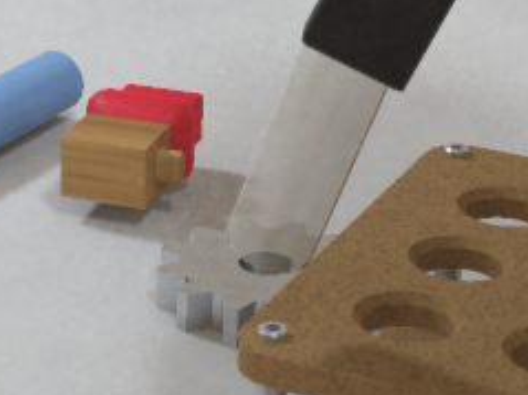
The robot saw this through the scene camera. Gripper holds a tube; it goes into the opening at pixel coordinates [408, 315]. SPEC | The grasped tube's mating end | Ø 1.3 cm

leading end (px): [268, 245]
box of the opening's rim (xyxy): [362, 295, 455, 337]
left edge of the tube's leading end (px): [229, 234]
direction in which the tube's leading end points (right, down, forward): [-0.31, 0.78, 0.53]
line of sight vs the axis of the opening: 64°
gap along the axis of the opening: 13.2 mm
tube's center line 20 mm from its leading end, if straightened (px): [273, 115]
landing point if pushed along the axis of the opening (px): [264, 328]
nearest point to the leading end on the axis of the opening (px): [414, 234]
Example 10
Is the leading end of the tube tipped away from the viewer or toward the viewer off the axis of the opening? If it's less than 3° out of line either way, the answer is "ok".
away
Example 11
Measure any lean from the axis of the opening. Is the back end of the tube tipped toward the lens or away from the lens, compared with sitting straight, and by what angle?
Toward the lens, 13°
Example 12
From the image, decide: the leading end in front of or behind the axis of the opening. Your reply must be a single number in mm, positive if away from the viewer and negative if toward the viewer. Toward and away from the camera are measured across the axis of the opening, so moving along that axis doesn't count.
-6.9
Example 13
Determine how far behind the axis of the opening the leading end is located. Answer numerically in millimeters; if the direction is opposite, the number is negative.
-6.9
